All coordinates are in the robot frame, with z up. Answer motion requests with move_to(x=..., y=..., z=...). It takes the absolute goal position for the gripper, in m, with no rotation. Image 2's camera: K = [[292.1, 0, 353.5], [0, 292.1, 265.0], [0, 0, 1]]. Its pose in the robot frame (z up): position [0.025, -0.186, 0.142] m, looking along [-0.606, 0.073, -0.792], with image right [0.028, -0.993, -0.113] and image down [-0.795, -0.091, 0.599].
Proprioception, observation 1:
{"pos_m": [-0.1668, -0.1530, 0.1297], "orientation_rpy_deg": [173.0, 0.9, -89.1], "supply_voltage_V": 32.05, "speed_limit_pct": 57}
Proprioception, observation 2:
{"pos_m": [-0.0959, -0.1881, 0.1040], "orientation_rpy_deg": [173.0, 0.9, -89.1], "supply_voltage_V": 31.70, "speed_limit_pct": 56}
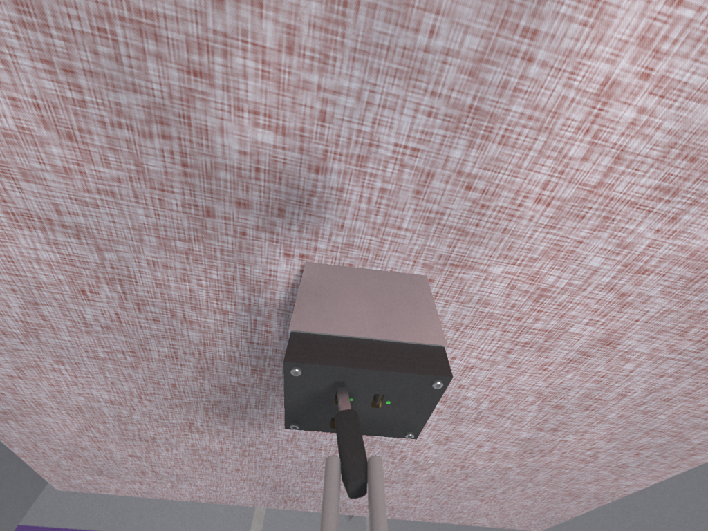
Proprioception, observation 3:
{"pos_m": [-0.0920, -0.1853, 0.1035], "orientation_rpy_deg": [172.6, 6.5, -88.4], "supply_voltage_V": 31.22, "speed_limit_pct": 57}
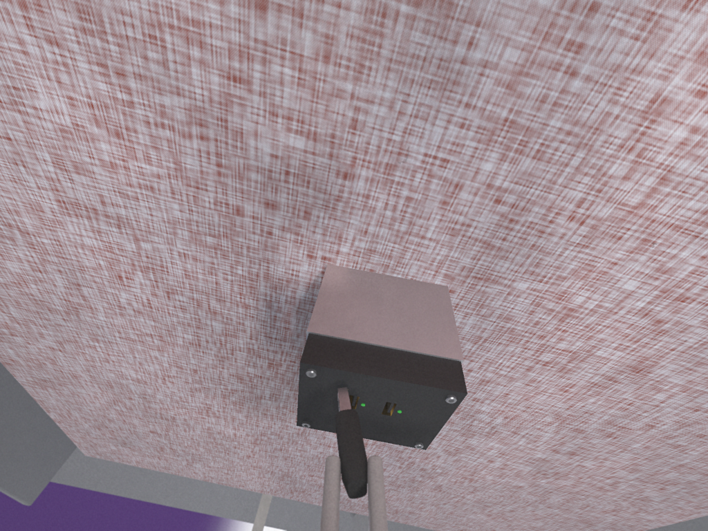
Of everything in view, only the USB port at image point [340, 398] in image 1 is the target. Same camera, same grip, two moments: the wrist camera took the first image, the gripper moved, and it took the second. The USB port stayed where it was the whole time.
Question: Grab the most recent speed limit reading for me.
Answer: 57%
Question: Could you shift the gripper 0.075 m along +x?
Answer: move_to(x=-0.0170, y=-0.1853, z=0.1035)
